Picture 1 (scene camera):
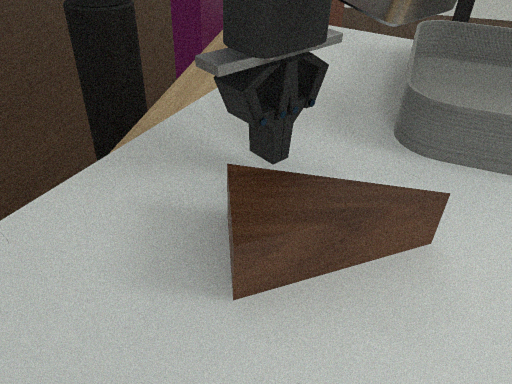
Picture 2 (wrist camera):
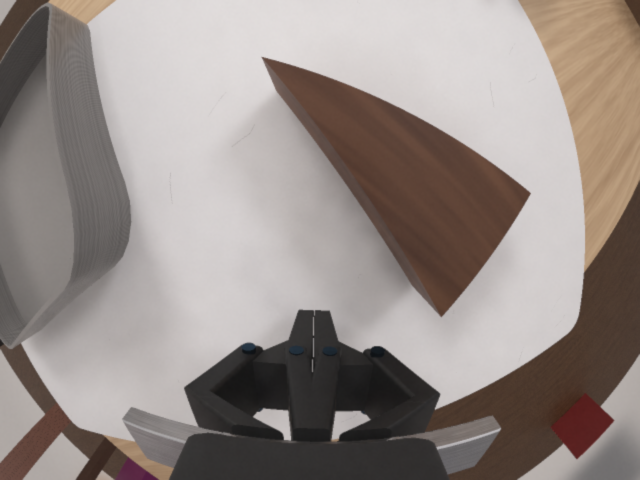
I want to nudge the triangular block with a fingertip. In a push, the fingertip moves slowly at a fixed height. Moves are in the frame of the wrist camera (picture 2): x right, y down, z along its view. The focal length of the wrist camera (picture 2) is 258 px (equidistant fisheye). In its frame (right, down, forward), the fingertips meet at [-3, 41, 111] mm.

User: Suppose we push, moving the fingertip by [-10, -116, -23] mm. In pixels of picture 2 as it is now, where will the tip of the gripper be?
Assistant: [287, 58]

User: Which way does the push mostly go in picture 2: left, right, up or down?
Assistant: up

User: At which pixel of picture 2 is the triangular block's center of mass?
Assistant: [414, 188]

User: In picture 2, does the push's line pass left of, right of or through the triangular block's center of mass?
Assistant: Left of it

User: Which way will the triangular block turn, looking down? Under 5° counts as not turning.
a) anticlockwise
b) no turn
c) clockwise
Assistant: c

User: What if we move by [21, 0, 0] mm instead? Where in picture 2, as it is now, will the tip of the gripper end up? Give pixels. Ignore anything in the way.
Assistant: [359, 331]

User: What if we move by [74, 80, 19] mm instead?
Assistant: [427, 424]

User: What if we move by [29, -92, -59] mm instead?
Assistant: [418, 49]

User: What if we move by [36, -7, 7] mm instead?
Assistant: [388, 311]
